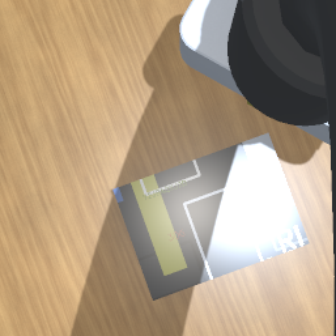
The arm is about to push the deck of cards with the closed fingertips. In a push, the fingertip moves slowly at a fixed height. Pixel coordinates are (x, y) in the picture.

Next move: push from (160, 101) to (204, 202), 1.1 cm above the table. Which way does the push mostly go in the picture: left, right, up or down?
down

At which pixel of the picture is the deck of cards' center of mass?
(210, 216)

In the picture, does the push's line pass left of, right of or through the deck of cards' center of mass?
Through it

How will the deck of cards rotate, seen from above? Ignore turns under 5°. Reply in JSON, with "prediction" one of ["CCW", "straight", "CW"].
{"prediction": "straight"}
